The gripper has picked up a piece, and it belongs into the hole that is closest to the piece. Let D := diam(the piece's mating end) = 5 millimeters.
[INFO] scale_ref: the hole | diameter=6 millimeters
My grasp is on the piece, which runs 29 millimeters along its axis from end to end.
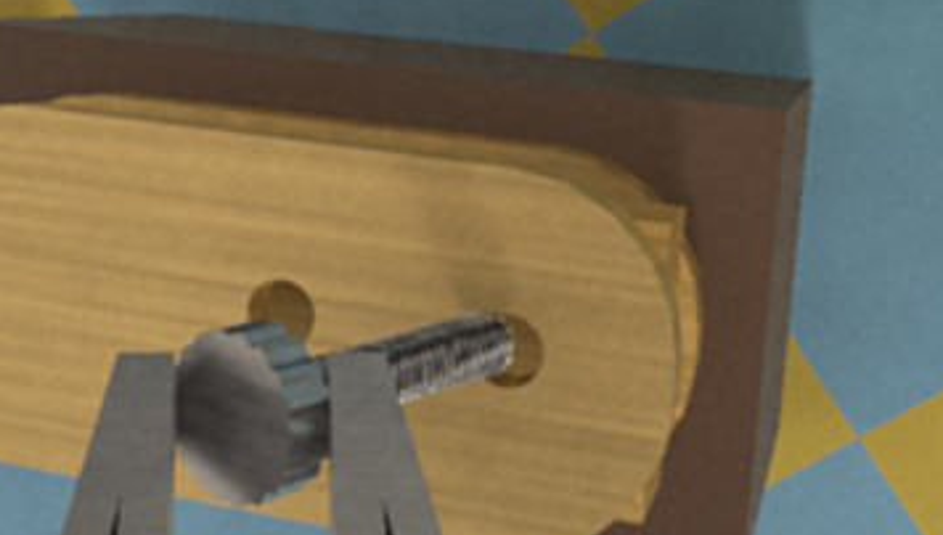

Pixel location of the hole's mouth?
(506, 351)

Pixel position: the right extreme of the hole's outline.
(543, 353)

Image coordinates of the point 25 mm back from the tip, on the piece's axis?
(271, 405)

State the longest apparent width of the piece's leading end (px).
63 px

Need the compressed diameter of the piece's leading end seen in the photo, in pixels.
47 px

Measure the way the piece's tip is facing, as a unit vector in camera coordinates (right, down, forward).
[0.70, -0.04, 0.72]

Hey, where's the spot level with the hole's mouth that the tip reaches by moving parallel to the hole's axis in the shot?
(496, 335)

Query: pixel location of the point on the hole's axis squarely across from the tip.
(500, 356)

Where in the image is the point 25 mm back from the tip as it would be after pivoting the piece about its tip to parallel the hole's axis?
(411, 409)

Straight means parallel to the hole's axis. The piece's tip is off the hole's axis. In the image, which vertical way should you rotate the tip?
Down

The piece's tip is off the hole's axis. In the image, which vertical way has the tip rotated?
Up

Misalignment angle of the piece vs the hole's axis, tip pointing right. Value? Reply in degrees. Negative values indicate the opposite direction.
25

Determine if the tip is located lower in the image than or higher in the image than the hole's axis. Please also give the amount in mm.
higher, 1.2 mm

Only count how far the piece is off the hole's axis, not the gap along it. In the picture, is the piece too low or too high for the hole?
It's too high in the picture.
